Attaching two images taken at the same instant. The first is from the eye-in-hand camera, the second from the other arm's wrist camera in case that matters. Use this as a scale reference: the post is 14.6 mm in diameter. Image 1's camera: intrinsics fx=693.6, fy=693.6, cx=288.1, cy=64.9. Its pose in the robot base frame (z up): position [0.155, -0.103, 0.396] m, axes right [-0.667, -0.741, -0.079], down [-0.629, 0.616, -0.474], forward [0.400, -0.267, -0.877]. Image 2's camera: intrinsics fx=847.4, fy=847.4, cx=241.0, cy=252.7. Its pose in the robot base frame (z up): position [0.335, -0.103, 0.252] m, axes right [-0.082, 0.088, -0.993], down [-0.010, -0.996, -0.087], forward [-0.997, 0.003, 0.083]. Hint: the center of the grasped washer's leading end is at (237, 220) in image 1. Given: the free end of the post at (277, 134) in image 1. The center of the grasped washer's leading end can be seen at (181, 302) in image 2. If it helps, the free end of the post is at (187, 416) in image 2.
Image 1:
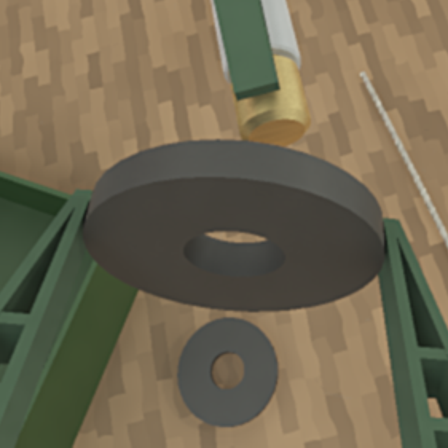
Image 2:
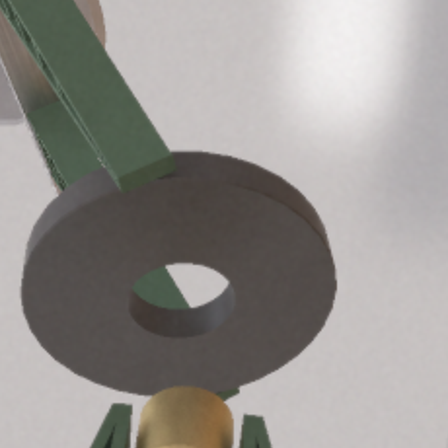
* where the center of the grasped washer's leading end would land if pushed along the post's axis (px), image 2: (173, 363)
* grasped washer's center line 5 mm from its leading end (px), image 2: (180, 281)
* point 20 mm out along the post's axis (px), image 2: (194, 341)
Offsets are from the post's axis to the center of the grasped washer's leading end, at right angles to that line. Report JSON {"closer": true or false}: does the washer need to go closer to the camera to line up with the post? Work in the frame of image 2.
{"closer": false}
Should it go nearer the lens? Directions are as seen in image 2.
No
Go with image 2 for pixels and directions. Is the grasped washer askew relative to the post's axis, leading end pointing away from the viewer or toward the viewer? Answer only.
away
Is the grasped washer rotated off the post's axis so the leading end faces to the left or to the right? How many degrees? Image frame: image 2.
right, 7°
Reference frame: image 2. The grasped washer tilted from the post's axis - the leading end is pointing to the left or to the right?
right
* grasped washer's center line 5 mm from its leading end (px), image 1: (235, 245)
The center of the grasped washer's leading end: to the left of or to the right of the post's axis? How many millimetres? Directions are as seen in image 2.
left, 3 mm
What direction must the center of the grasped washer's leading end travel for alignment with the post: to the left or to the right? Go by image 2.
right
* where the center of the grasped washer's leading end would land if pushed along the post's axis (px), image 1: (224, 141)
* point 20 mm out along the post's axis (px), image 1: (297, 228)
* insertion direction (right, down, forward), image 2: [-0.01, 0.50, -0.87]
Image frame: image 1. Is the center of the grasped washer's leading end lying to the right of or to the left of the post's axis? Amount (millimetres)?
left, 10 mm
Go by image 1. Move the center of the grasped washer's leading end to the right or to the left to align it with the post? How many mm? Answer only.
right, 10 mm
